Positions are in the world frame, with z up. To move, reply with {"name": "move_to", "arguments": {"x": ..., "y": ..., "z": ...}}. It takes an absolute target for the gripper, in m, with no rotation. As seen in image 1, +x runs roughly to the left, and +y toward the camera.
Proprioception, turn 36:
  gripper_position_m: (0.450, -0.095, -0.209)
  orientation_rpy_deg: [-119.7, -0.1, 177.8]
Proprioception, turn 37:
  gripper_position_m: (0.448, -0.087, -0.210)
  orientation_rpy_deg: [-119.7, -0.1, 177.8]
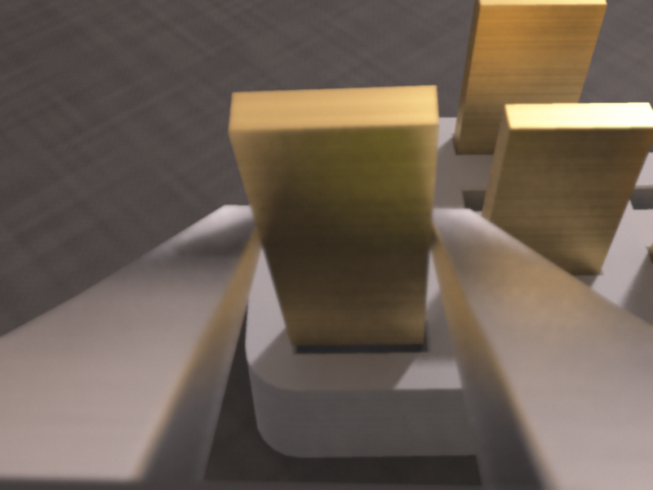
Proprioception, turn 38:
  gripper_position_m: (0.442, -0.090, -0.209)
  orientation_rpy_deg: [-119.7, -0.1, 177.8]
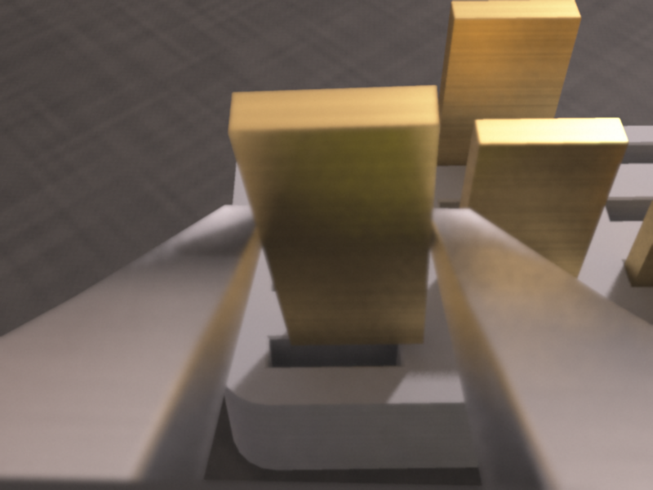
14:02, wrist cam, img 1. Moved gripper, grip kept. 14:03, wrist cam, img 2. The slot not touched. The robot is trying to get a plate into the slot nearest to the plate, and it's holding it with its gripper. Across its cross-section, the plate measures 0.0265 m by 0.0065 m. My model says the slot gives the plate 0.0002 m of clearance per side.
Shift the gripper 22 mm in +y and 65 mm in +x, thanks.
{"name": "move_to", "arguments": {"x": 0.507, "y": -0.068, "z": -0.209}}
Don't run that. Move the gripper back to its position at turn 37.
{"name": "move_to", "arguments": {"x": 0.448, "y": -0.087, "z": -0.210}}
